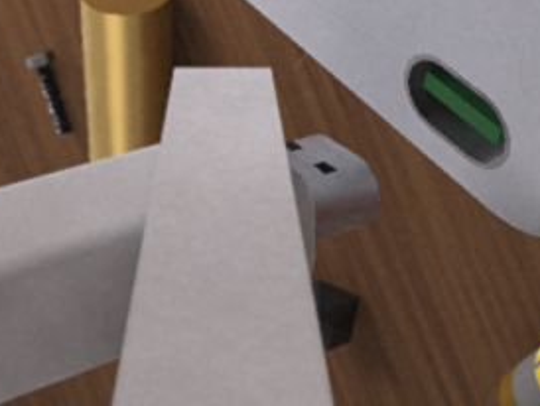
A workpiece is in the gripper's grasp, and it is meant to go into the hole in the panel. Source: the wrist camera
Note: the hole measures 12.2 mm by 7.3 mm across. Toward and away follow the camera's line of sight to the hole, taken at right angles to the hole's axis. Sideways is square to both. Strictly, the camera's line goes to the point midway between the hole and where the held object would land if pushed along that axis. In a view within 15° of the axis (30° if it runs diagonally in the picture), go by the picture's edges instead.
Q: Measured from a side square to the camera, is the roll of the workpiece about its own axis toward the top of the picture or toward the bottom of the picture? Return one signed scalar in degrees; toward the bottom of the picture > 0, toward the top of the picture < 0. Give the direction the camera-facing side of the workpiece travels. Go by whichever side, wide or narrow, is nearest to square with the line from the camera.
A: 34.2

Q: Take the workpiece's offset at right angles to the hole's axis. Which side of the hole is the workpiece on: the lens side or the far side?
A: the far side

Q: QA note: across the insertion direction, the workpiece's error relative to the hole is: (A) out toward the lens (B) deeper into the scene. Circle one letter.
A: B

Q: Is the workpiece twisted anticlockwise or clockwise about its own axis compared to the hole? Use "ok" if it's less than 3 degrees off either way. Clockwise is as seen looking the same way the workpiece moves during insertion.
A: anticlockwise

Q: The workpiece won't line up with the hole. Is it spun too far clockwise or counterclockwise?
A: It's spun 18.3° too far counterclockwise.

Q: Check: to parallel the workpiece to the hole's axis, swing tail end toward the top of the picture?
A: no

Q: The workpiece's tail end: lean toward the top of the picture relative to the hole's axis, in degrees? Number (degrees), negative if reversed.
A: 9.0

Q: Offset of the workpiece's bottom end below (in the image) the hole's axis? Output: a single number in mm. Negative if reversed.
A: 0.3
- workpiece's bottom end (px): [343, 176]
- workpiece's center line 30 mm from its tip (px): [63, 268]
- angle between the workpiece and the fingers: 57.6 degrees
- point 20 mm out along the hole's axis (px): [292, 201]
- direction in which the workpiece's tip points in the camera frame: [0.84, -0.14, 0.52]

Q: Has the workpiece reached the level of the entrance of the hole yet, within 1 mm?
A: no
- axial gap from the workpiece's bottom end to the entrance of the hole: 7.5 mm
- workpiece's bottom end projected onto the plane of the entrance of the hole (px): [397, 146]
